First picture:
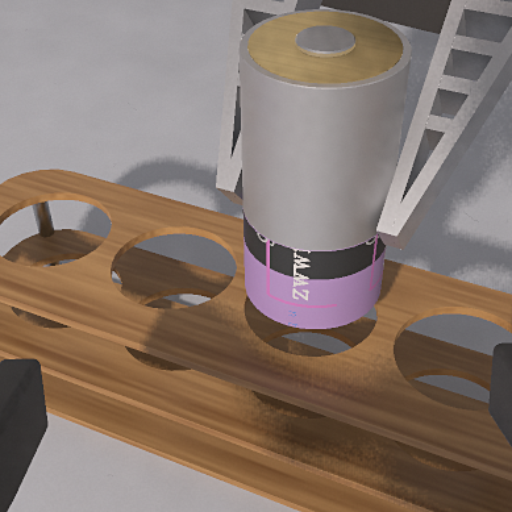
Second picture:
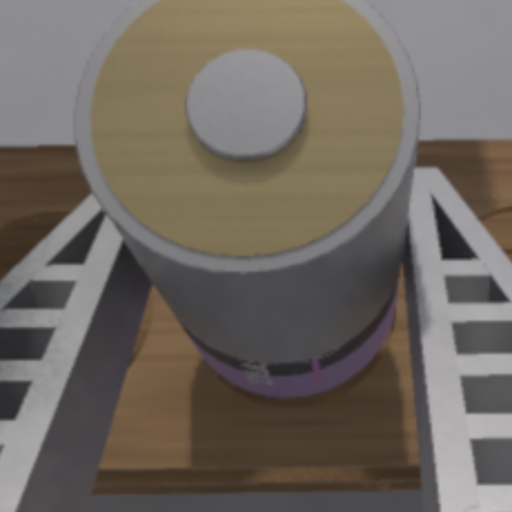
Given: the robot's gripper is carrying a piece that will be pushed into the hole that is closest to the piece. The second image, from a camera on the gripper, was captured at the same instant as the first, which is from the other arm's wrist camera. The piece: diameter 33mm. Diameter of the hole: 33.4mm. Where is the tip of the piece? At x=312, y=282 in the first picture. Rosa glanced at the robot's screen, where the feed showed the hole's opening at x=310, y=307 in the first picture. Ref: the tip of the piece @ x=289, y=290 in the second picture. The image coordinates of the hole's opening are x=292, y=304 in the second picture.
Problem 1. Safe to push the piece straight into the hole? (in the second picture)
Yes. It's lined up and straight, so slide it straight in.
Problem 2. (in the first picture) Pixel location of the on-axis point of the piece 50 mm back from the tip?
x=322, y=96
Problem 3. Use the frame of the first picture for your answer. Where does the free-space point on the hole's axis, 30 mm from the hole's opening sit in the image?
x=316, y=210
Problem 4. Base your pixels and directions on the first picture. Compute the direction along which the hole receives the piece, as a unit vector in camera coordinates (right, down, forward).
[0.01, 0.72, 0.70]
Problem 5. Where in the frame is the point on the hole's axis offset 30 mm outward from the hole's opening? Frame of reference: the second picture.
x=278, y=242
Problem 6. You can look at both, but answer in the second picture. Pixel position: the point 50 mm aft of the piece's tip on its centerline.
x=258, y=155
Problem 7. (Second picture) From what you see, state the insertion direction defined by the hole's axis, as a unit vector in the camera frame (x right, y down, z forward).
[0.00, 0.31, 0.95]
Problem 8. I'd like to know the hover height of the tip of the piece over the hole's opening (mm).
8 mm
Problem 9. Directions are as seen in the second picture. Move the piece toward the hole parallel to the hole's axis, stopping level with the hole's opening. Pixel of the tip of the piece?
x=292, y=305
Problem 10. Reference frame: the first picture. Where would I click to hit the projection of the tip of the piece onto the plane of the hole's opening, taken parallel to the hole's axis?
x=311, y=307
